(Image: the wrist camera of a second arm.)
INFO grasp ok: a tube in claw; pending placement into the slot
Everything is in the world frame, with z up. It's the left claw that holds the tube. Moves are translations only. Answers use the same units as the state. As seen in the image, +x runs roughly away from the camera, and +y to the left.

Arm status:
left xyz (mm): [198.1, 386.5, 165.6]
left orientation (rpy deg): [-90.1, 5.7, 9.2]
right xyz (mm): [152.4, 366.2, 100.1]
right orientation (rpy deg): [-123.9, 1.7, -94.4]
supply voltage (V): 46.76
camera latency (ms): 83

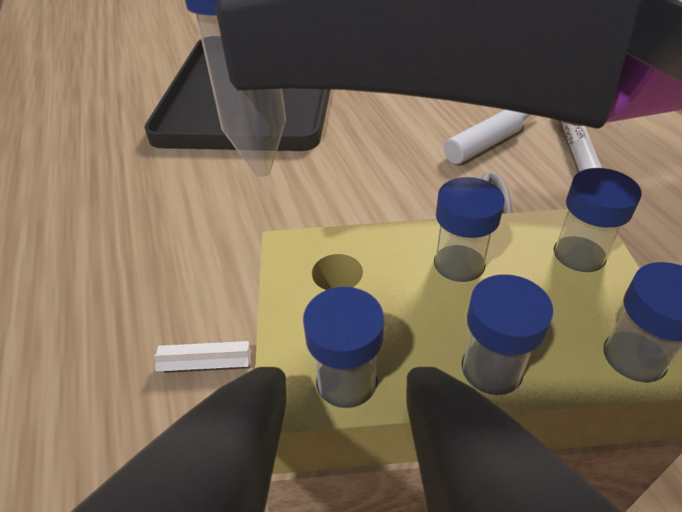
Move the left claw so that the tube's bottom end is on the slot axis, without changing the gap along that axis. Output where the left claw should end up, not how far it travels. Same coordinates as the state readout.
[200.5, 369.7, 165.6]
